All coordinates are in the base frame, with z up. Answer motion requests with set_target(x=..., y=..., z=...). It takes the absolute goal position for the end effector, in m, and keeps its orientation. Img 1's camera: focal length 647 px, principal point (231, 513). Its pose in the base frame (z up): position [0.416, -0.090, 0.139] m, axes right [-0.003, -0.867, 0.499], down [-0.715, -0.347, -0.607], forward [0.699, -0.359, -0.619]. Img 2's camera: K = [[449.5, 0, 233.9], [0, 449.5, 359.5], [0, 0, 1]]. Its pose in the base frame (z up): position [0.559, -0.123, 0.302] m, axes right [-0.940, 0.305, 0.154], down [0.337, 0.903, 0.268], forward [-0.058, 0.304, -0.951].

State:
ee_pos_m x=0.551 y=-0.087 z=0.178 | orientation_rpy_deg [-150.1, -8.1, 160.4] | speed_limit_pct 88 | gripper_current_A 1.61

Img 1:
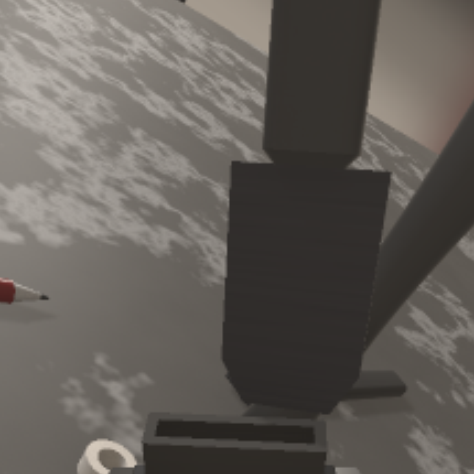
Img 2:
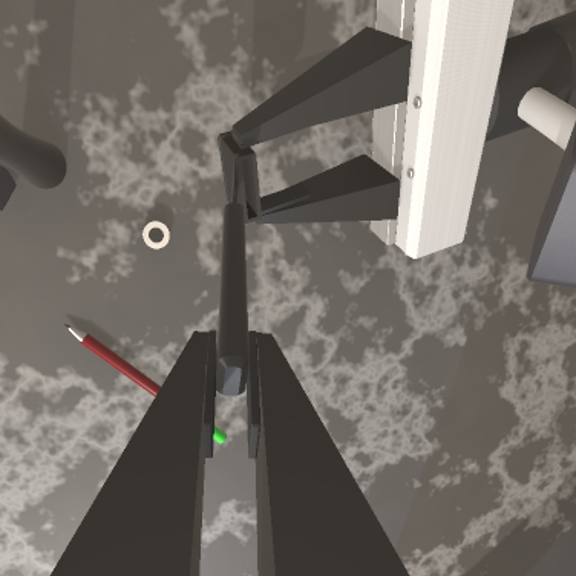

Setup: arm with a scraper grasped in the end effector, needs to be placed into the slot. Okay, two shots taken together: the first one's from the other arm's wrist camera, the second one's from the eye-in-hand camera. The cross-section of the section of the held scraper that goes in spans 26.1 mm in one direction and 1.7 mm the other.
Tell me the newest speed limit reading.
88%
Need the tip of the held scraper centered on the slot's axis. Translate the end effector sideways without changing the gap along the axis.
set_target(x=0.544, y=-0.079, z=0.173)
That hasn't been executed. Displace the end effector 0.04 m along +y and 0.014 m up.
set_target(x=0.551, y=-0.047, z=0.192)
